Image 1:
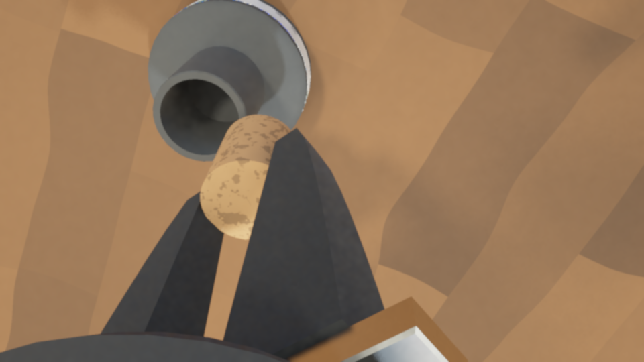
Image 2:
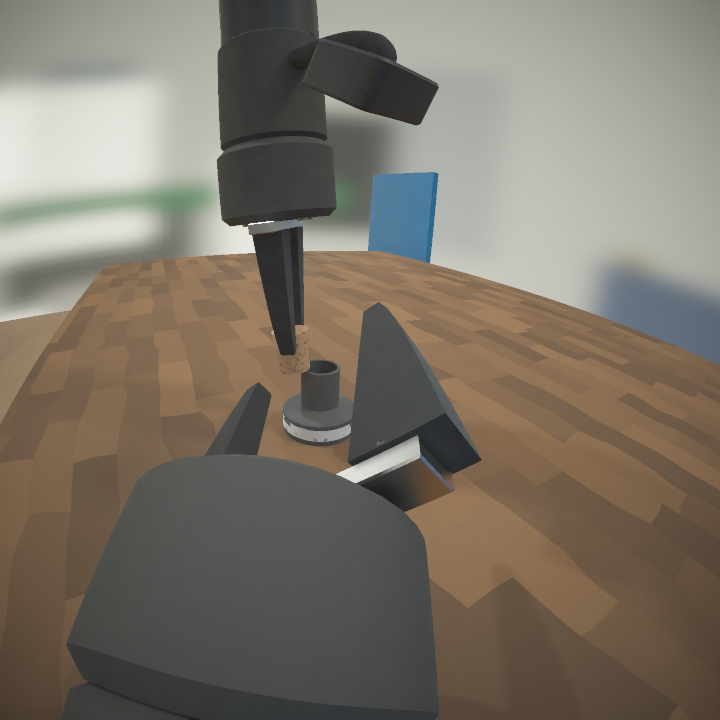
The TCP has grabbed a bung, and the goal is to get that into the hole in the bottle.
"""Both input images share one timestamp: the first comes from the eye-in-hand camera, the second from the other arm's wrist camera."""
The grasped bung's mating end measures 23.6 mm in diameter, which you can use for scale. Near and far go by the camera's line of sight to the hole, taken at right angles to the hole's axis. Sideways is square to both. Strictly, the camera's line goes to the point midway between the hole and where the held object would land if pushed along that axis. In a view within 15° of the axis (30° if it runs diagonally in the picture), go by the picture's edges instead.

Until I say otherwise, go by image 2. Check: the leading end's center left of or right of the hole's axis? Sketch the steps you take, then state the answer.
Leading end at [294, 368], hole at [320, 366]
Gap along the axis ≈ 1.5 mm
Pushed straight in, it lands at [294, 370]
Its miss has a component of 25.9 px left
Scale that way ≈ 1.4 px/mm
Offset = 25.9 / 1.4 = 18.5 mm
=> left
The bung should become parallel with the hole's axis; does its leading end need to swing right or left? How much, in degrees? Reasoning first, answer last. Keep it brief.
Leading end at [294, 368]
10 mm back along its center line: [292, 355]
If it were straight, that would be at [294, 355]
The difference has a component of 1.8 px left
At about 1.44 px/mm, that's 1.8 / 1.44 = 1.2 mm
Its back end leans asin(1.2 / 10) = 7° that way, so its leading end points right
=> 7° left
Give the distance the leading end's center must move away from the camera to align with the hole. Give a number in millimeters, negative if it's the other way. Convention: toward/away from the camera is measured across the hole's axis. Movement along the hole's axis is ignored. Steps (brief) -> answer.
Image 2: leading end at [294, 368], hole at [320, 366]
Image 1: leading end at [260, 147], hole at [199, 118]
Let g be the gap along the axis, d the offset away from image 2's camera, and s the offset to the right in image 2
s ≈ -18.5 mm
In image 2 it looks -1.8 mm out along the axis: 0.92 g + 0.4 d + 0.01 s = -1.8
In image 1 it looks -4.1 mm out along the axis: 0.45 g + 0.89 d - 0.1 s = -4.1
Solving: g = 1.5 mm, d = -7.4 mm
=> +7.4
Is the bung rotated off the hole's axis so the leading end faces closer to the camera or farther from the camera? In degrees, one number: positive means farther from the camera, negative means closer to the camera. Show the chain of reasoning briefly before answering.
If it were straight, the bung would be seen about 66° from end-on
It's seen about 68° from end-on
Its back end leans 68 - 66 = 2° farther from the camera, so its leading end points closer to the camera
=> -2
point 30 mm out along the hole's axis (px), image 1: [166, 160]
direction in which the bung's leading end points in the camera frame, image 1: [0.02, -0.54, 0.84]
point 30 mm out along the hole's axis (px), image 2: [321, 326]
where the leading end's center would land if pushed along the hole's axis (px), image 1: [261, 145]
